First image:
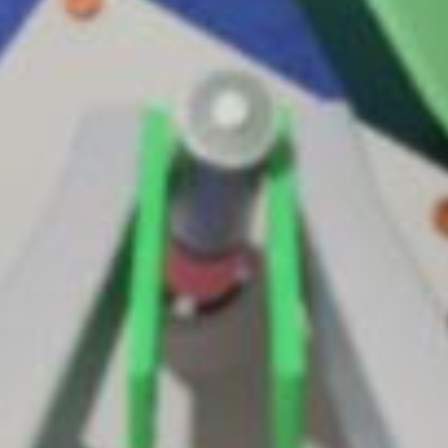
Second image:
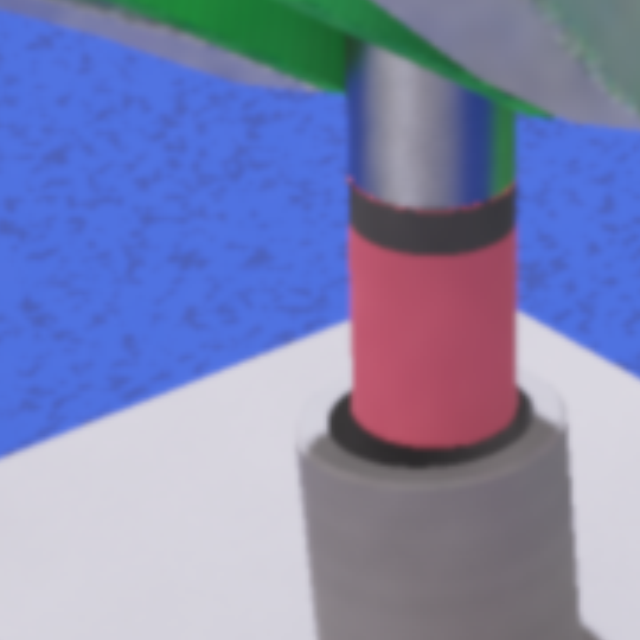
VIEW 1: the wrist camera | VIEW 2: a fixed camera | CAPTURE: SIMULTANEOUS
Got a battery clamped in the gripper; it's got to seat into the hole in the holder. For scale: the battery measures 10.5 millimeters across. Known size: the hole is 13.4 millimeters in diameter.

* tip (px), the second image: (434, 410)
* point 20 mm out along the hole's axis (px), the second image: (407, 140)
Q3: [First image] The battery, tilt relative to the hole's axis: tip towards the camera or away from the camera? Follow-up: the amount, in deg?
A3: 0.8° towards
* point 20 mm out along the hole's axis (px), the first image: (198, 202)
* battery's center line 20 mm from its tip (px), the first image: (212, 198)
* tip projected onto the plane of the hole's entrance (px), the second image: (435, 416)
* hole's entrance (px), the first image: (197, 258)
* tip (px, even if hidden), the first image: (199, 257)
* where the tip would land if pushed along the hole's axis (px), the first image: (199, 258)
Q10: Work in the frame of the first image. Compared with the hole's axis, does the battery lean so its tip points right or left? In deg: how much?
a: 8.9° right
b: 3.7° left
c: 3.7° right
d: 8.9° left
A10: b
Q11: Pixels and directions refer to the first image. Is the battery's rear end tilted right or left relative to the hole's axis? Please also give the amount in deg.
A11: 3.7° right
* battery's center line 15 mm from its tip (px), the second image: (432, 206)
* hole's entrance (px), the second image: (431, 416)
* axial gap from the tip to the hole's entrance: 0 mm
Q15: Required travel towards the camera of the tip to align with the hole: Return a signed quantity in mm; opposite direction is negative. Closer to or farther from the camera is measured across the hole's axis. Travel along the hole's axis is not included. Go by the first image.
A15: 0
